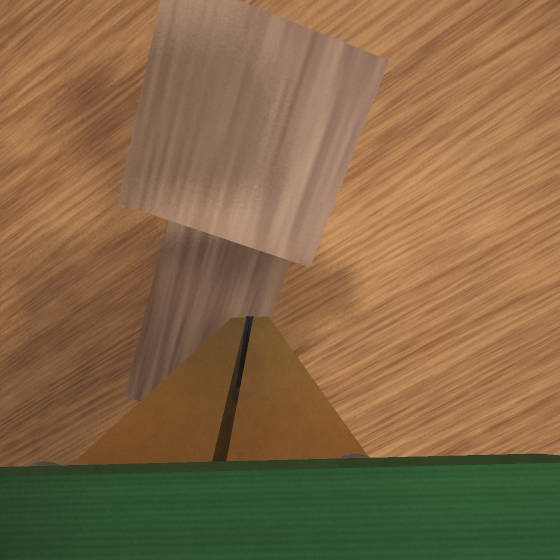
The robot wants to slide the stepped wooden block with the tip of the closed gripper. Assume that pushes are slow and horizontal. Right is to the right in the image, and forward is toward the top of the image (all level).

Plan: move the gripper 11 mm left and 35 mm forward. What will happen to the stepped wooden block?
It slides along with almost no turn.

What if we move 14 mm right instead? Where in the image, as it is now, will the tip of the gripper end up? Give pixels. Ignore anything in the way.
(300, 324)

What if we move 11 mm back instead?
(251, 359)
